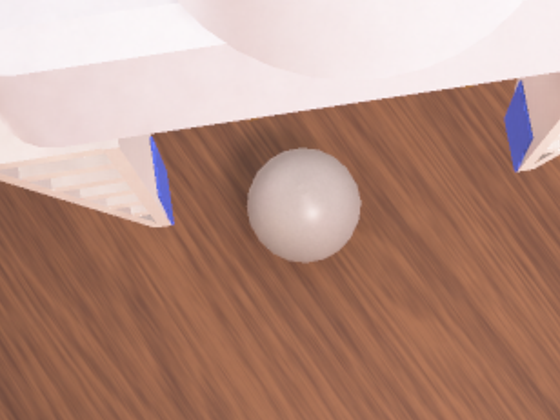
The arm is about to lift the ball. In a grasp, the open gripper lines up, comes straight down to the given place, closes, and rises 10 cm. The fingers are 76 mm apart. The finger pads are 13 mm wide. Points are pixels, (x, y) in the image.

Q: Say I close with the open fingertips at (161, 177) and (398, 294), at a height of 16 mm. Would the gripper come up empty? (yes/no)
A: no
